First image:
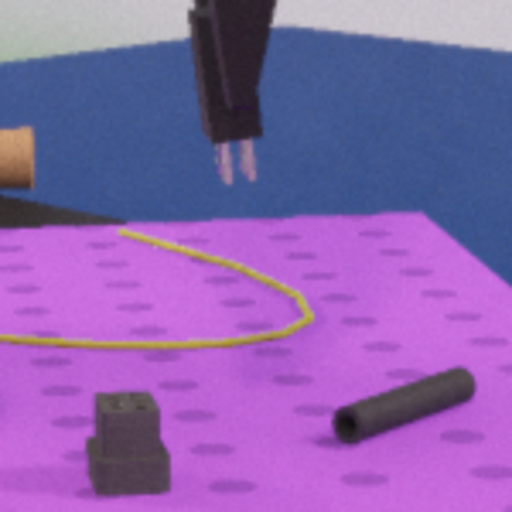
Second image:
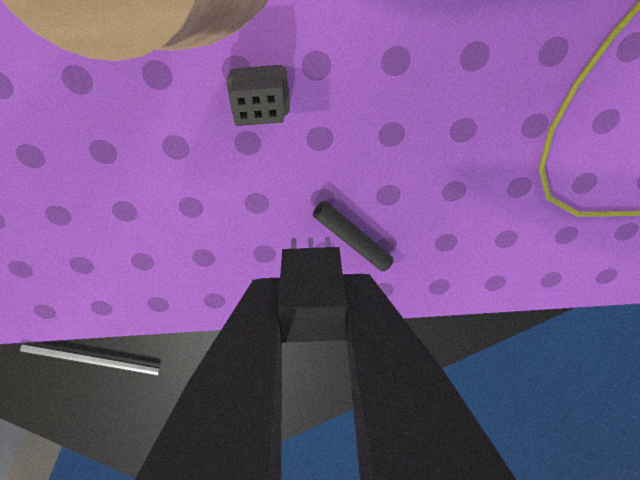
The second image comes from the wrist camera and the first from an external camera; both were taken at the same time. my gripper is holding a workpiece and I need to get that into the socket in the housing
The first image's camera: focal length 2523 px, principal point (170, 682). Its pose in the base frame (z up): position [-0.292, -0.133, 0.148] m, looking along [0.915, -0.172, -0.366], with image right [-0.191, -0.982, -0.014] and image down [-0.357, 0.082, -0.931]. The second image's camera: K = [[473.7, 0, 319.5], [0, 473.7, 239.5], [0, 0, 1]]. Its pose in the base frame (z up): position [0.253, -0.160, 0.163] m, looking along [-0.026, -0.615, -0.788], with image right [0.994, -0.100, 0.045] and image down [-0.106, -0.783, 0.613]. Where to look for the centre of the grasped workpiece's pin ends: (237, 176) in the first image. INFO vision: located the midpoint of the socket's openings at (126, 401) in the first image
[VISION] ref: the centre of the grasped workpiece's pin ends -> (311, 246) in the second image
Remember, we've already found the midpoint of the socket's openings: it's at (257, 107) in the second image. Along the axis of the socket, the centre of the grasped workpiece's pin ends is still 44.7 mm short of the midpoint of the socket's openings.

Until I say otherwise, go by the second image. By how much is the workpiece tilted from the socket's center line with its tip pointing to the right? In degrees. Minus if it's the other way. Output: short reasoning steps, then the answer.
Tip at (311, 246)
30 mm back along its center line: (312, 309)
If it were straight, that would be at (314, 319)
The difference has a component of 2.8 px to the left
At about 3.93 px/mm, that's 2.8 / 3.93 = 0.7 mm
Its back end leans asin(0.7 / 30) = 1° that way, so its tip points to the right
So: 1
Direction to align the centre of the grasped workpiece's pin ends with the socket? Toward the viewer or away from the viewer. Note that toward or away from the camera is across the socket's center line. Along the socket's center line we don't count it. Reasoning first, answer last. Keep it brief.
The second image: tip at (311, 246), socket at (257, 107)
The first image: tip at (237, 176), socket at (126, 401)
Let g be the gap along the axis, d the offset away from the second image's camera, and s the offset to the right in the second image
s ≈ 18.9 mm
In the second image it looks 37.5 mm out along the axis: 0.39 g + 0.91 d - 0.13 s = 37.5
In the first image it looks 48.0 mm out along the axis: 0.97 g + 0.26 s = 48.0
Solving: g = 44.4 mm, d = 24.9 mm
So: Toward
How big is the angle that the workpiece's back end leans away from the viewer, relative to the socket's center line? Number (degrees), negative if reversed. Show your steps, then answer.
If it were straight, the workpiece would be seen about 39° from end-on
It's seen about 32° from end-on
Its back end leans 39 - 32 = 7° toward the viewer, so its tip points away from the viewer
So: -7
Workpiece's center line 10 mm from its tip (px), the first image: (231, 131)
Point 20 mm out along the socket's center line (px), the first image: (124, 310)
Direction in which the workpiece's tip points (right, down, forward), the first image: [0.13, 0.91, 0.39]
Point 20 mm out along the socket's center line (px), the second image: (253, 132)
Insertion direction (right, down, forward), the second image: [-0.05, -0.61, 0.79]
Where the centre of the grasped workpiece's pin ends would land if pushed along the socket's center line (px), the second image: (307, 173)
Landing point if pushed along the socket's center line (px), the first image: (238, 377)
